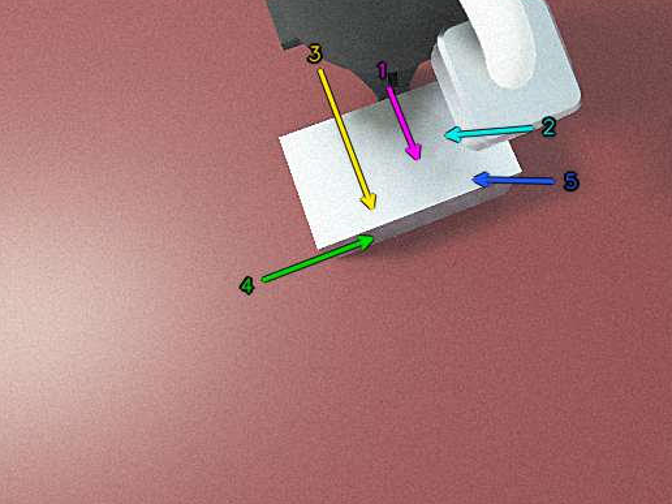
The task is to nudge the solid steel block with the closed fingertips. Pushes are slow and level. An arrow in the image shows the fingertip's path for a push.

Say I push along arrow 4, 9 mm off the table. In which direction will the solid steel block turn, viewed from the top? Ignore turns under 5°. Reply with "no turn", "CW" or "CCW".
CCW
